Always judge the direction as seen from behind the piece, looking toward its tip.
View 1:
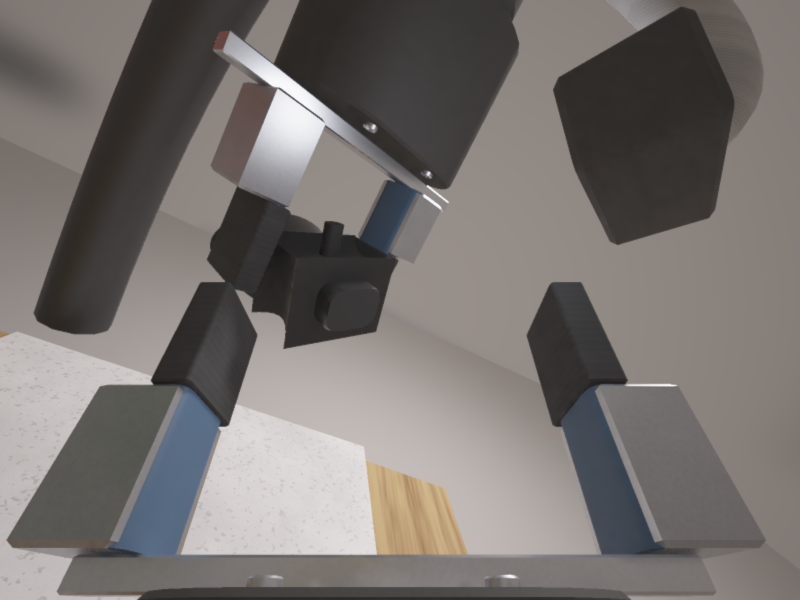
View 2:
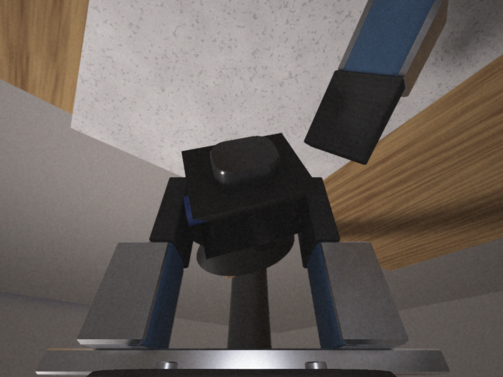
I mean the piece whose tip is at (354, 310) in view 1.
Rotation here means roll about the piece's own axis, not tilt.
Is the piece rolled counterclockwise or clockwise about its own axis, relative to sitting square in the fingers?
Clockwise
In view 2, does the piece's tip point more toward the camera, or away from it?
Toward
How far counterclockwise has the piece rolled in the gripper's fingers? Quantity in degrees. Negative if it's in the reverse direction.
-17
